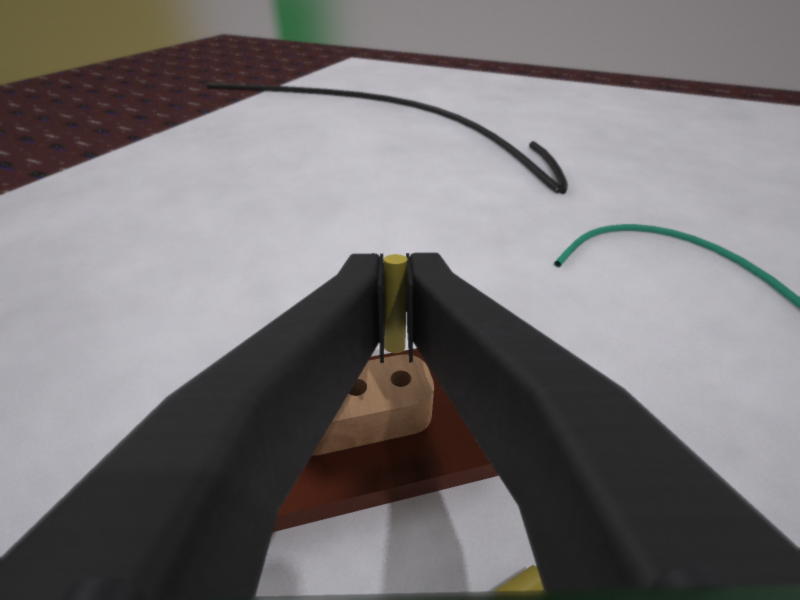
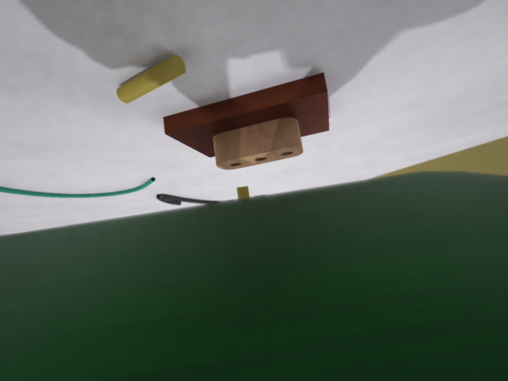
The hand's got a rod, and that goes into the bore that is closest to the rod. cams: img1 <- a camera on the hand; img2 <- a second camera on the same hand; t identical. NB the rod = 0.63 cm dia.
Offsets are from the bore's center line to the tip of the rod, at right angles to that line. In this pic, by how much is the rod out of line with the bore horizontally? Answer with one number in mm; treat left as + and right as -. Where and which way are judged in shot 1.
+1.7 mm

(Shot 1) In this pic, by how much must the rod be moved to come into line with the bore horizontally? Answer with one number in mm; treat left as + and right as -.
-1.7 mm

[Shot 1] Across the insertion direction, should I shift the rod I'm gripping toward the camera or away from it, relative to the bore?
I should shift it toward the camera.

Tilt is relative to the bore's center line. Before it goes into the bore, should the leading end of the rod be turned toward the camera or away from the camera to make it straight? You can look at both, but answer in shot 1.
away
